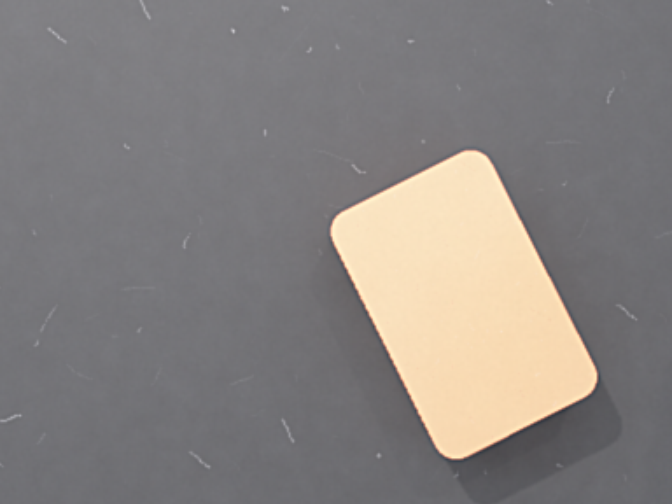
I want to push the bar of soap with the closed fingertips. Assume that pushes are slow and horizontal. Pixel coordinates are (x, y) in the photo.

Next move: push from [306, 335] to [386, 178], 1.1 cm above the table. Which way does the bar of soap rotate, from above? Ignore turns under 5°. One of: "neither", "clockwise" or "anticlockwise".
clockwise
